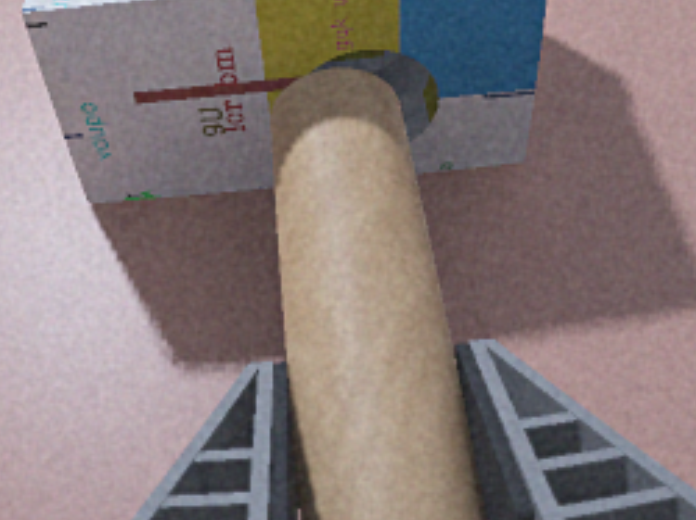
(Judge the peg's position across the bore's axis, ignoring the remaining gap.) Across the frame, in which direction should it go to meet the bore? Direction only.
right
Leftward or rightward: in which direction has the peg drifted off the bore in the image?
Leftward
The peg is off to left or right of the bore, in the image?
Left
